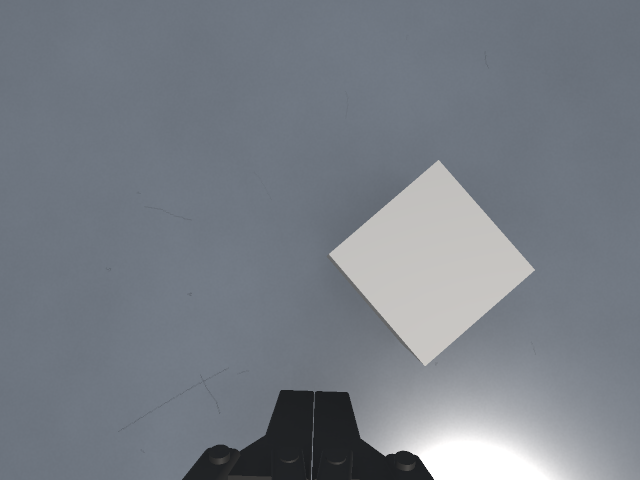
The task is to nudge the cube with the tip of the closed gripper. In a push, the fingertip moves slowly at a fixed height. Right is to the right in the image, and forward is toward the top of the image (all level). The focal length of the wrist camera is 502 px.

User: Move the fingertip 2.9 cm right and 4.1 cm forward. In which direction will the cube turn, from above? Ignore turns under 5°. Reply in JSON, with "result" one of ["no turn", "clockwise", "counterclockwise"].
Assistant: {"result": "counterclockwise"}

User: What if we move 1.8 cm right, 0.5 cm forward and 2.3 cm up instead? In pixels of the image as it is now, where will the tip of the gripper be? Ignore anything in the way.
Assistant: (387, 433)
